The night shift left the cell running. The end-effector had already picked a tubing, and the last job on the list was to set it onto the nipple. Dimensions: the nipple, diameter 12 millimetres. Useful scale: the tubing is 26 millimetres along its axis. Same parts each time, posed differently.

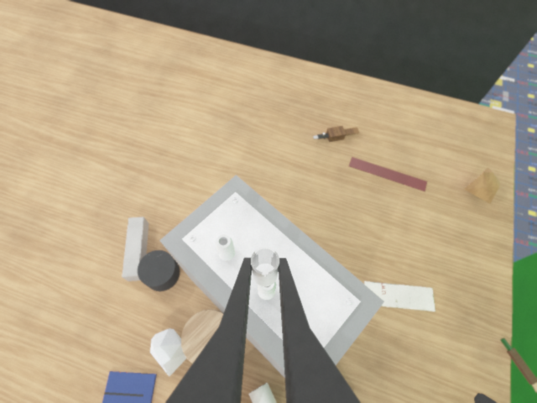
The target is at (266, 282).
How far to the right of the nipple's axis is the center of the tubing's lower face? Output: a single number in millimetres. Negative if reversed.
-1.1
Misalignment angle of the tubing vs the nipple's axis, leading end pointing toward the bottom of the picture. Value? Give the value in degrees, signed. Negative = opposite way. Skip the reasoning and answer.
0
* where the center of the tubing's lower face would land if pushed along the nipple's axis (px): (265, 280)
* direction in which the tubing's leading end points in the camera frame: [-0.01, 0.46, 0.89]

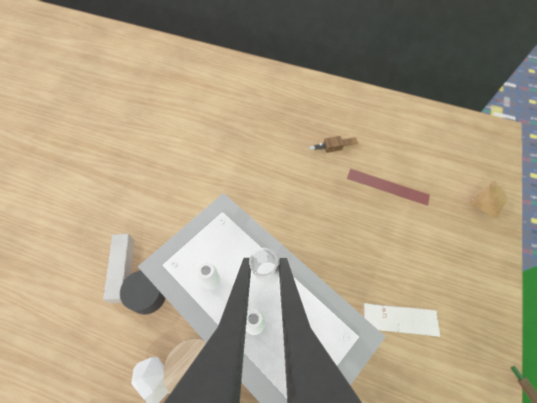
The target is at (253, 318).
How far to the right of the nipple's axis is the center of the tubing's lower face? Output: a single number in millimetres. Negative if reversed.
7.7
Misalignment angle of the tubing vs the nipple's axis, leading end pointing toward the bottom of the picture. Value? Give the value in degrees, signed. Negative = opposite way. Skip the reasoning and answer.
-3
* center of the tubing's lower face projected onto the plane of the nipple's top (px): (267, 273)
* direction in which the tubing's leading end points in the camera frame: [0.08, 0.41, 0.91]

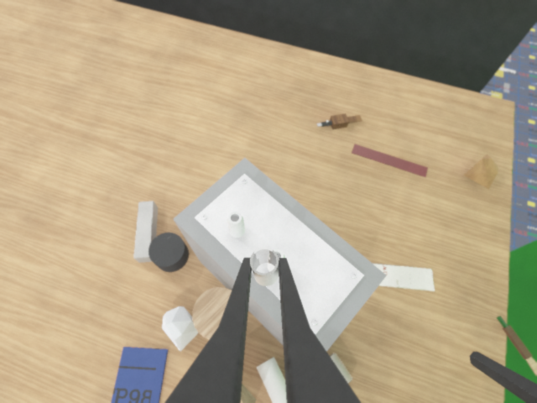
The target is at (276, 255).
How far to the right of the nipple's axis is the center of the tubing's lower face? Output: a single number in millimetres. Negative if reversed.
-6.7
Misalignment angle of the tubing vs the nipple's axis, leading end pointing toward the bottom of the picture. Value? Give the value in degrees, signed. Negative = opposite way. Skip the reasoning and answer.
0
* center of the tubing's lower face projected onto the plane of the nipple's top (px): (266, 281)
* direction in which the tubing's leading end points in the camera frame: [0.04, 0.43, 0.90]

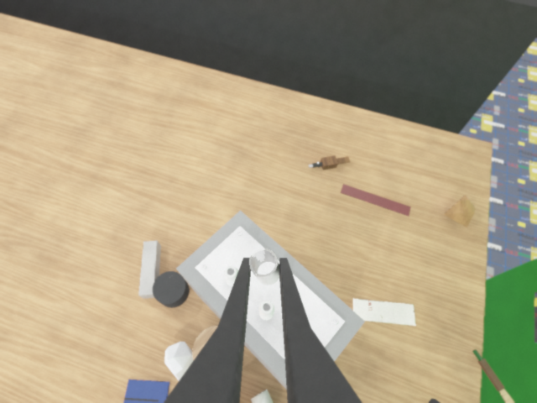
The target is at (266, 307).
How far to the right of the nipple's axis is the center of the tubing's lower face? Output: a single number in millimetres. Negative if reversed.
0.2
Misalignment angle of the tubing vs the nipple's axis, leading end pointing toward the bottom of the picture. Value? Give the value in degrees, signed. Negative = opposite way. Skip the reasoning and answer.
-4
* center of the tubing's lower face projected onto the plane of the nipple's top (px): (267, 297)
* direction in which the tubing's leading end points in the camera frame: [0.09, 0.39, 0.92]
